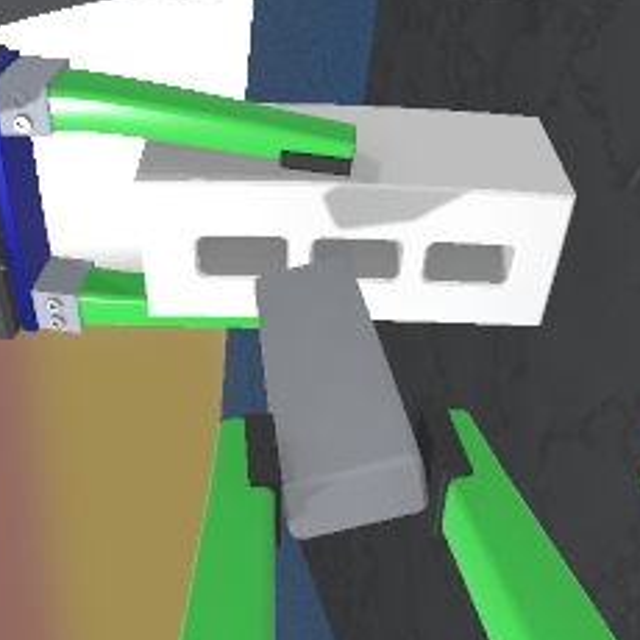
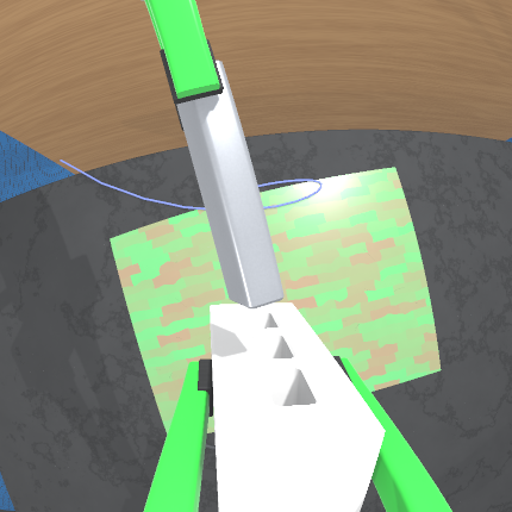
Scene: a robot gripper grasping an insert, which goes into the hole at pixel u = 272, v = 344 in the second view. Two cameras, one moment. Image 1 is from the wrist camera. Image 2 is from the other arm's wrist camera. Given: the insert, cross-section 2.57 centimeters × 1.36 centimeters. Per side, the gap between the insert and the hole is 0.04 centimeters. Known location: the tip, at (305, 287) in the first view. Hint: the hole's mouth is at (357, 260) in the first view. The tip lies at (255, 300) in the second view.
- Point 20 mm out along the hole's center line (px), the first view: (361, 304)
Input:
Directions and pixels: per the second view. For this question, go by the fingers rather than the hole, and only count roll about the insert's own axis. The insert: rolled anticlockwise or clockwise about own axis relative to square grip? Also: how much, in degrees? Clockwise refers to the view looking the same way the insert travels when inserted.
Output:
Anticlockwise, 13.8 deg
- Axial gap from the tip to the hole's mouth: 24.9 mm
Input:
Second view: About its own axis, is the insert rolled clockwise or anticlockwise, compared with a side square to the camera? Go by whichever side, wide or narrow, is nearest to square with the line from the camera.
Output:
Anticlockwise
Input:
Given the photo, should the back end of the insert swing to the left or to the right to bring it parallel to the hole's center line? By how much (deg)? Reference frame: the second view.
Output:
Right, 14.2 deg
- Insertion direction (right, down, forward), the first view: [0.04, -0.73, 0.68]
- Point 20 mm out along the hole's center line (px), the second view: (273, 300)
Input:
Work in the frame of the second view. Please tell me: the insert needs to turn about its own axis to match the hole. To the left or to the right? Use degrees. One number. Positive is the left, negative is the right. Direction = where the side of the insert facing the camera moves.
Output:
+13.8
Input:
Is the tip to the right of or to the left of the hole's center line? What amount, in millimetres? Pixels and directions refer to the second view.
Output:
Left, 7.0 mm
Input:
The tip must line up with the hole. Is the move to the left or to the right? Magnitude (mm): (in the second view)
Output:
Right, 7.0 mm
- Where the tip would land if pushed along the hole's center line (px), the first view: (304, 232)
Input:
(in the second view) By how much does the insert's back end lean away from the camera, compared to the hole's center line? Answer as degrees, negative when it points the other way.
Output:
+3.1
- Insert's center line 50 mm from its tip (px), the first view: (330, 389)
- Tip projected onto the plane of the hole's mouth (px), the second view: (254, 361)
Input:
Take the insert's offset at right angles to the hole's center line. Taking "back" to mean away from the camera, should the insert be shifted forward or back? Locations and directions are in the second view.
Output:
back
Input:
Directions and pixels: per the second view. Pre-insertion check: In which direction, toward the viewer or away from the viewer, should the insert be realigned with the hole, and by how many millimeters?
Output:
Away from the viewer, 17.2 mm
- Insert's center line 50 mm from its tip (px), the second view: (221, 165)
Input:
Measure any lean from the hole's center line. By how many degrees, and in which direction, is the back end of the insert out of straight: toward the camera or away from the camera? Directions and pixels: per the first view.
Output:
13.0°, toward the camera
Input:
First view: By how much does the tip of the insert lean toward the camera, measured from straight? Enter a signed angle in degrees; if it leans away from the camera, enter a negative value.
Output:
-13.0°
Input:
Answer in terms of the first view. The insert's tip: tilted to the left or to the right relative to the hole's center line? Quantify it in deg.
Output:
Left, 6.5 deg
